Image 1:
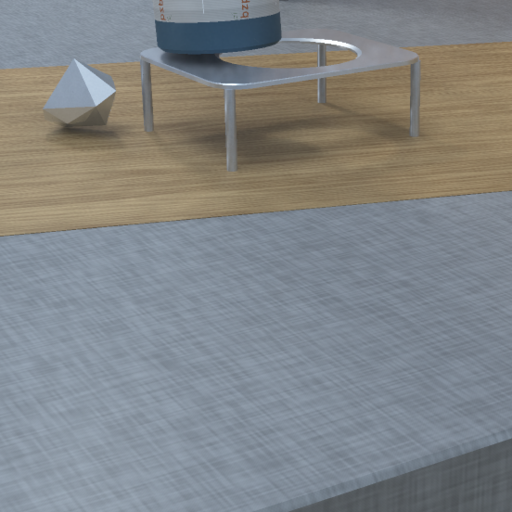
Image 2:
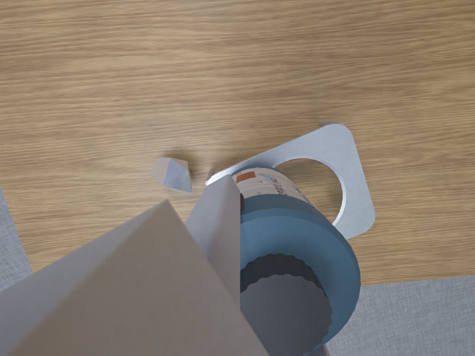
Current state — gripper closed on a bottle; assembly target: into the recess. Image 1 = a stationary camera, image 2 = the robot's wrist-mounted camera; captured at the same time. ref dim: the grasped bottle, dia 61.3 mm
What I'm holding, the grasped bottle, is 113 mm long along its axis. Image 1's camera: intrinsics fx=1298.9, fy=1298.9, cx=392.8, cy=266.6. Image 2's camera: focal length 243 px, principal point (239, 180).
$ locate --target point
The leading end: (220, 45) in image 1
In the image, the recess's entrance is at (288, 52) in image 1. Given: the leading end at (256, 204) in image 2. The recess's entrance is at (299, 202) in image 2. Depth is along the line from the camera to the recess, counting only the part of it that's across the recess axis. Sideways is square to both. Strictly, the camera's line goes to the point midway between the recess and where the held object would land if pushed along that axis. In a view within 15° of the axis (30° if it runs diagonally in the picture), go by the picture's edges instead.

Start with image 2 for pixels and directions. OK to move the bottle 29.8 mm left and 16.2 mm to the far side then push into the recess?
Not yet. That move goes the wrong way. Swing the bottle's rear end 5° to the far side, pivoting on its leading end. Move the bottle 29.8 mm right and 16.2 mm to the far side. Then push it straight in.
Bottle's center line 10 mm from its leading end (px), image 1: (218, 24)
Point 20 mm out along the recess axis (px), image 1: (287, 12)
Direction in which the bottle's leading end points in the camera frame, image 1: [0.05, 0.95, 0.30]
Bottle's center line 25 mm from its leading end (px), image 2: (259, 216)
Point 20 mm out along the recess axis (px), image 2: (307, 212)
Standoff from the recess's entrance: 4.6 mm
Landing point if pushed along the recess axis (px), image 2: (256, 202)
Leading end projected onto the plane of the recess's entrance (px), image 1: (220, 54)
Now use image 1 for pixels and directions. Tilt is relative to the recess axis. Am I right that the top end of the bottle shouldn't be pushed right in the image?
No
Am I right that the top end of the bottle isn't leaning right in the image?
Yes
